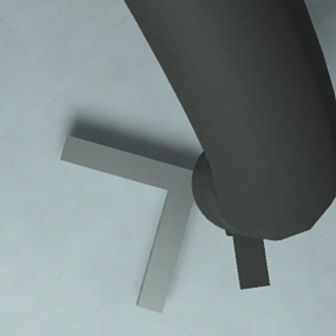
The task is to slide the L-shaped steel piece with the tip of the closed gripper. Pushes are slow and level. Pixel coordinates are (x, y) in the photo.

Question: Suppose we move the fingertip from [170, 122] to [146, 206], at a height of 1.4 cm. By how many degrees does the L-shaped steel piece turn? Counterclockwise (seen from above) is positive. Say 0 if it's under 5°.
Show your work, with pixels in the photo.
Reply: In the photo, it goes mostly down.
The center of mass is at [146, 205].
The push's line passes through the center of mass.
Pushing down, through the center of mass, slides it with almost no turn.
Answer: 0
